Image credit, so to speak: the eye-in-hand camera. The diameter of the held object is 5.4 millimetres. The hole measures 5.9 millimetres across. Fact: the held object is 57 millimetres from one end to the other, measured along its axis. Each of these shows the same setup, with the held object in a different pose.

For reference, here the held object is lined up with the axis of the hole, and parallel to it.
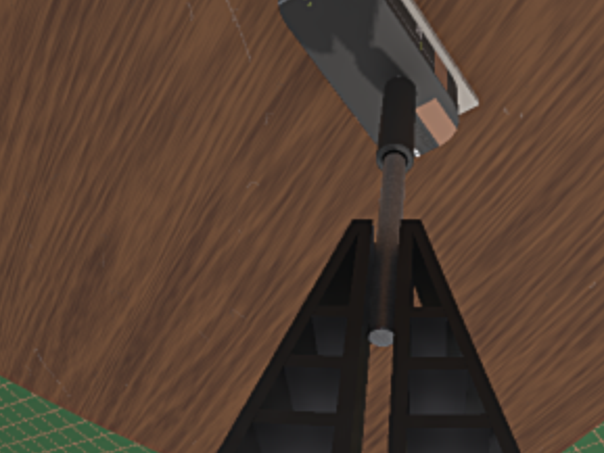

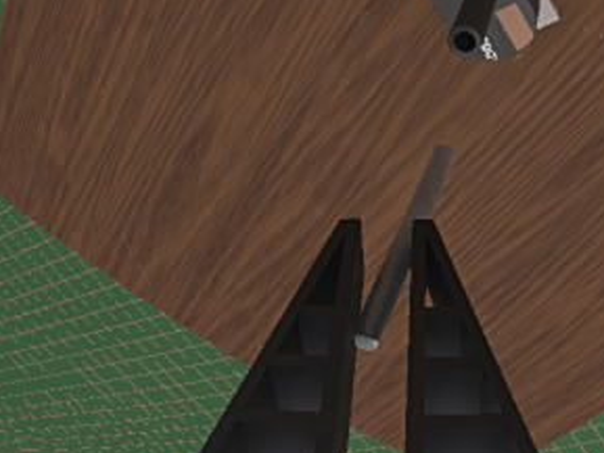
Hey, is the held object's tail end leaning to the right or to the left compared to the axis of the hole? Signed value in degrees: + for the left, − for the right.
+3
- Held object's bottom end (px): [444, 152]

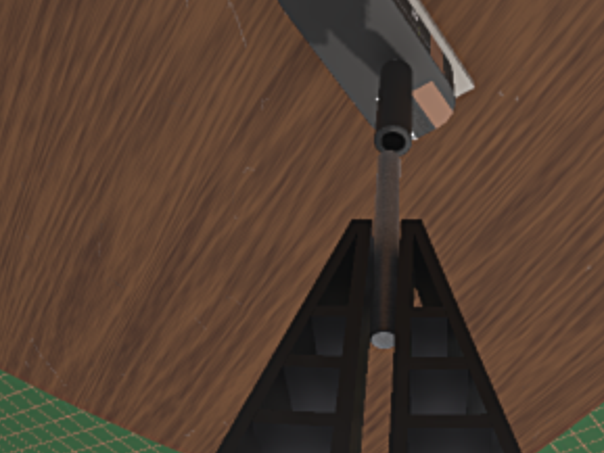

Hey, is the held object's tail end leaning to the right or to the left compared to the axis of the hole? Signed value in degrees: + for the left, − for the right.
-1
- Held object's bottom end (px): [388, 158]

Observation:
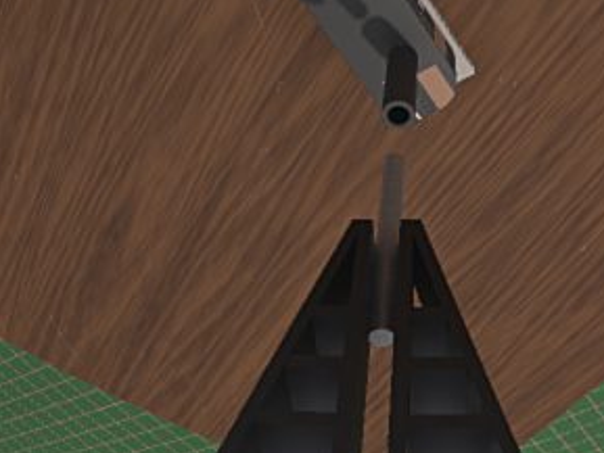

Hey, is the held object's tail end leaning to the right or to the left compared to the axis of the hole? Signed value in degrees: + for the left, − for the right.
0
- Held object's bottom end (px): [394, 161]

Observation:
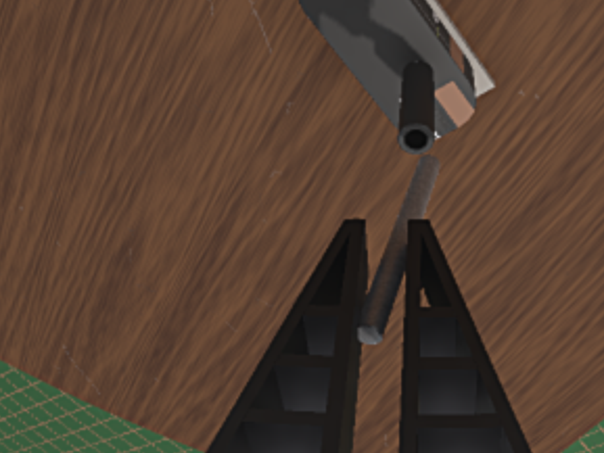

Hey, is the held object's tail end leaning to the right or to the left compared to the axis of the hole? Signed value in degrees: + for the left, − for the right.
+11
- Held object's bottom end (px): [429, 163]

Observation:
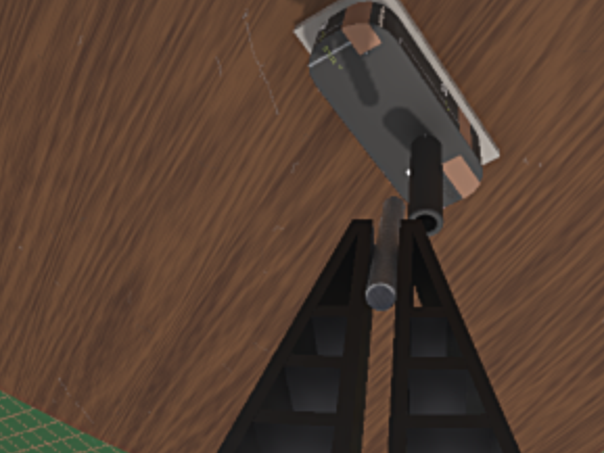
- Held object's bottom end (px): [394, 206]

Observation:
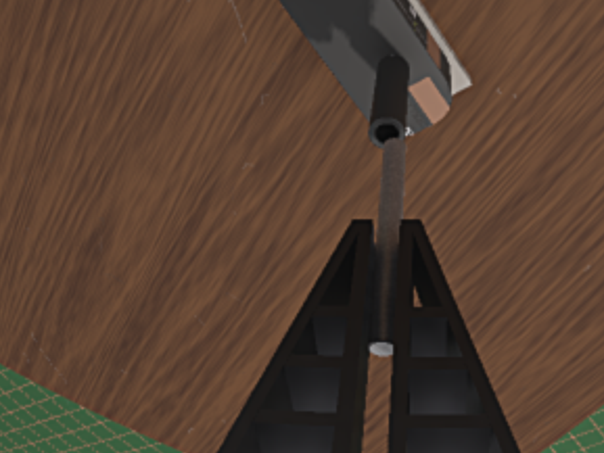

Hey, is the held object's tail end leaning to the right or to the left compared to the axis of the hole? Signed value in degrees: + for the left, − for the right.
-1
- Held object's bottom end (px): [394, 145]

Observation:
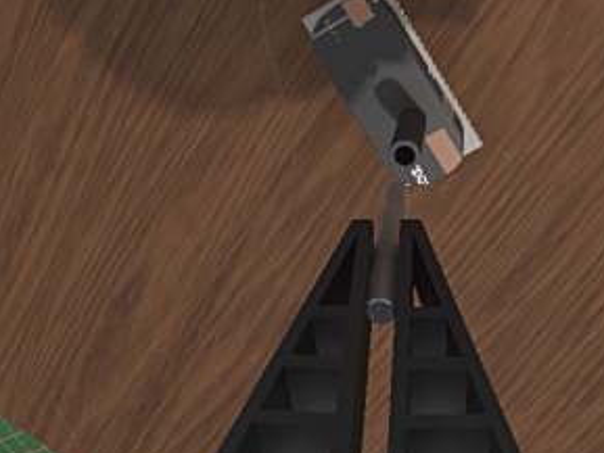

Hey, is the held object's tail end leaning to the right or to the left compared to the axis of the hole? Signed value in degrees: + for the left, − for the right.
-2
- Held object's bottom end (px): [396, 191]
